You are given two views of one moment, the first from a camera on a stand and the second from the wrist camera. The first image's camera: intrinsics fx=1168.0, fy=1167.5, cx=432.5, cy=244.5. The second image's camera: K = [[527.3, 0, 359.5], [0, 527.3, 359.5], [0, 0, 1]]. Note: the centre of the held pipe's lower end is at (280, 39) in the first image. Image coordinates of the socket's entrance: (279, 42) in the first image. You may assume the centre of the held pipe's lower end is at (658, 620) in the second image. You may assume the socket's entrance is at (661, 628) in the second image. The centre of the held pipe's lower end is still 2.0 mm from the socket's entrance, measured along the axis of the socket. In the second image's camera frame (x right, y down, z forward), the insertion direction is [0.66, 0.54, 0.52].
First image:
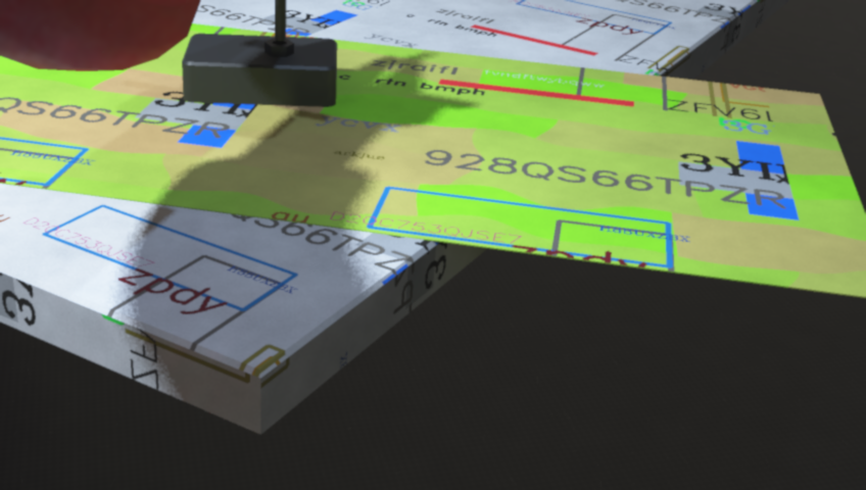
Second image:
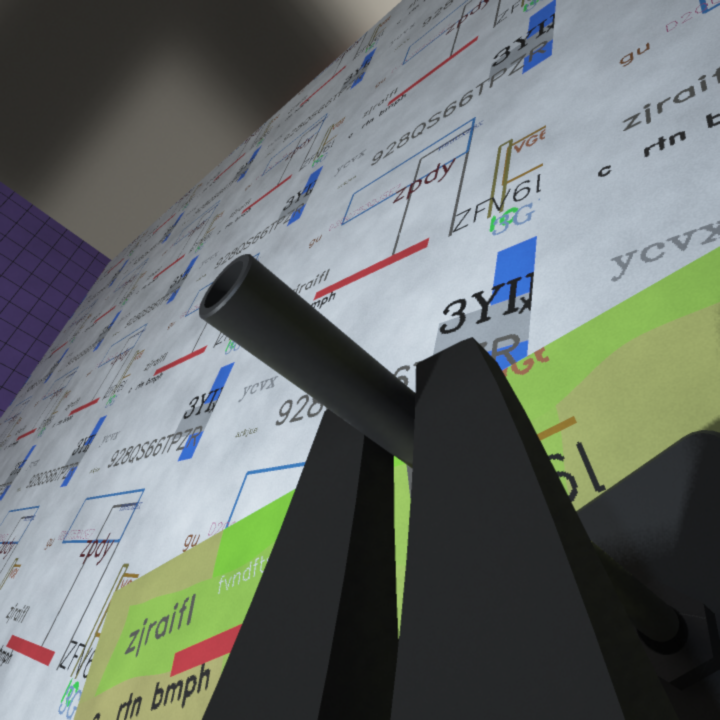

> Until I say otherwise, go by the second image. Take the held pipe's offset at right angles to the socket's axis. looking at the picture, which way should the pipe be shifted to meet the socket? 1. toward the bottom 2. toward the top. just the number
1
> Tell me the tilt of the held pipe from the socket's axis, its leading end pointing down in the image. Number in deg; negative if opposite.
0
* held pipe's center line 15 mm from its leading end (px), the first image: (280, 13)
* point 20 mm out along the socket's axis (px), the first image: (279, 8)
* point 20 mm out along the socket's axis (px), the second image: (614, 592)
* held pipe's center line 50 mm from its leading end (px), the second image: (511, 507)
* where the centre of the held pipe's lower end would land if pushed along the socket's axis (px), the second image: (662, 624)
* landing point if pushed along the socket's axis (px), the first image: (280, 42)
